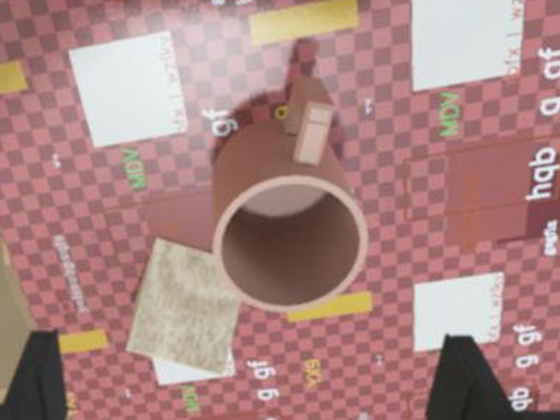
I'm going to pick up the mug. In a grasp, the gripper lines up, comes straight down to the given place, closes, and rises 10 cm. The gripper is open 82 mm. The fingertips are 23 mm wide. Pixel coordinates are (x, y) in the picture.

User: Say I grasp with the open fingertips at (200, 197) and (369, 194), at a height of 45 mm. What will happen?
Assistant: It's held firmly, and lifts cleanly.
